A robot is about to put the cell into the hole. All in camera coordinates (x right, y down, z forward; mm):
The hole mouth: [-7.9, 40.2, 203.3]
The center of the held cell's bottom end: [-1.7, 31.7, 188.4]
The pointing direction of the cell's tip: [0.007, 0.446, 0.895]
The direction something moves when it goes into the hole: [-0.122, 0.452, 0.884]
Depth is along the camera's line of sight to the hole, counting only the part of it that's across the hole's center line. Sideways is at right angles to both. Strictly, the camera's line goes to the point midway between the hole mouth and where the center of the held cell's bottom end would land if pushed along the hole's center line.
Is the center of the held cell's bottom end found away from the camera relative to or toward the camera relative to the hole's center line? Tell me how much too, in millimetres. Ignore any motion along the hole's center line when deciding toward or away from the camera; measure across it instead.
Away, 1.9 mm

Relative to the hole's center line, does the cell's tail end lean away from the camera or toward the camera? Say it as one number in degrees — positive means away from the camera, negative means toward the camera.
-3

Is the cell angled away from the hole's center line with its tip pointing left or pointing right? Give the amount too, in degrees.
Right, 7°

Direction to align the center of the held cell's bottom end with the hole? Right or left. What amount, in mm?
Left, 3.7 mm
